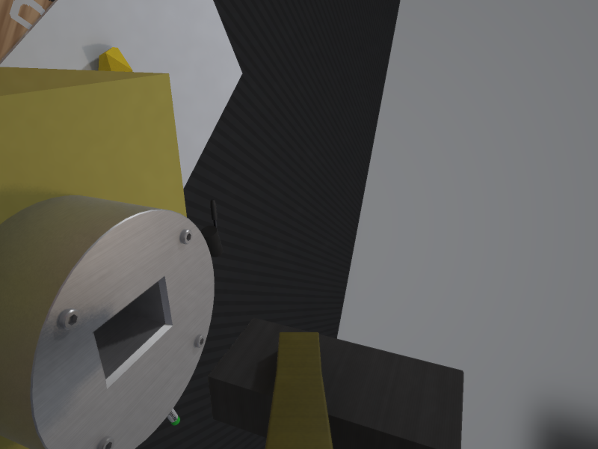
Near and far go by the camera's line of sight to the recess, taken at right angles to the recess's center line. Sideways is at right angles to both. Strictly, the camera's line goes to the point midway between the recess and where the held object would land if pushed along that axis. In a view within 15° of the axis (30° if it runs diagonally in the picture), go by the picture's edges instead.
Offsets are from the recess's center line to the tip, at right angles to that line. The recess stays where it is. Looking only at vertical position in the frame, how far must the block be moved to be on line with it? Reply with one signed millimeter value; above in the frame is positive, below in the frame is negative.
+2.7 mm
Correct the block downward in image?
No
